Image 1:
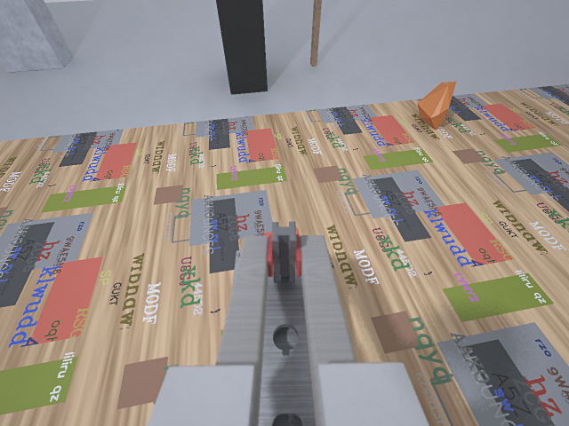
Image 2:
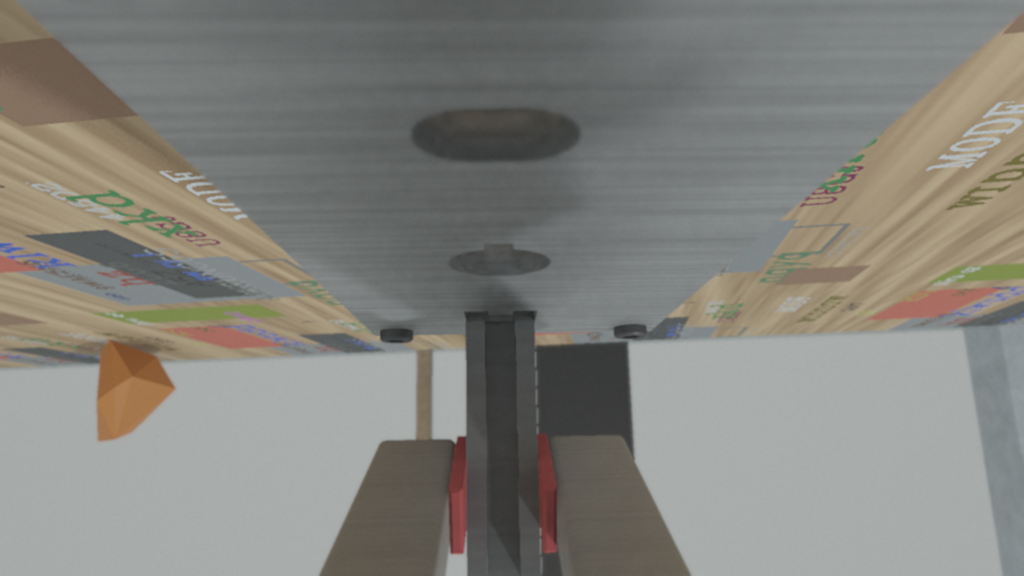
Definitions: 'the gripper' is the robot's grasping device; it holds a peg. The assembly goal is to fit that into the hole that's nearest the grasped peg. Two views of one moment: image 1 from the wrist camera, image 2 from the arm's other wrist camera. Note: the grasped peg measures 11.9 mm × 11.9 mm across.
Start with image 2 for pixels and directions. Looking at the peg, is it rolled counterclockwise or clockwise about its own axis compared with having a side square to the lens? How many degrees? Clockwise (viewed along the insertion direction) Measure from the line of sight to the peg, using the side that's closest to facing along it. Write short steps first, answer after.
Across its tip, its midline runs from (471, 323) to (528, 322)
Square to the camera, that would run from (471, 323) to (528, 322)
So it's rolled about 0°
Final answer: 0°
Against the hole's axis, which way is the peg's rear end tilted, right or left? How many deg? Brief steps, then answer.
Tip at (500, 322)
30 mm back along its center line: (502, 495)
If it were straight, that would be at (502, 495)
The difference has a component of 0.0 px left
At about 5.84 px/mm, that's 0.0 / 5.84 = 0.0 mm
Its rear end leans asin(0.0 / 30) = 0° that way
Final answer: 0°
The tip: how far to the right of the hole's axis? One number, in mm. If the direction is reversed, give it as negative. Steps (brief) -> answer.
Tip at (500, 322), hole at (500, 318)
Gap along the axis ≈ 1.1 mm
Pushed straight in, it lands at (500, 317)
Its miss has a component of 0.8 px left
Scale that way ≈ 5.51 px/mm
Offset = 0.8 / 5.51 = 0.1 mm
Final answer: -0.1
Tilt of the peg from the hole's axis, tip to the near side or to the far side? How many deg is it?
0°
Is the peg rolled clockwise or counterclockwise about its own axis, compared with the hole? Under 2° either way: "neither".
neither
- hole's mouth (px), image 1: (284, 273)
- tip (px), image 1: (284, 273)
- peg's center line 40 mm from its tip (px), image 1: (284, 234)
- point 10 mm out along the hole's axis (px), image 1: (284, 264)
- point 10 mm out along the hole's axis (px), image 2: (501, 372)
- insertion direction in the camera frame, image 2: [-0.02, -0.98, 0.22]
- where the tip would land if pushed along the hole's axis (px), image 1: (284, 274)
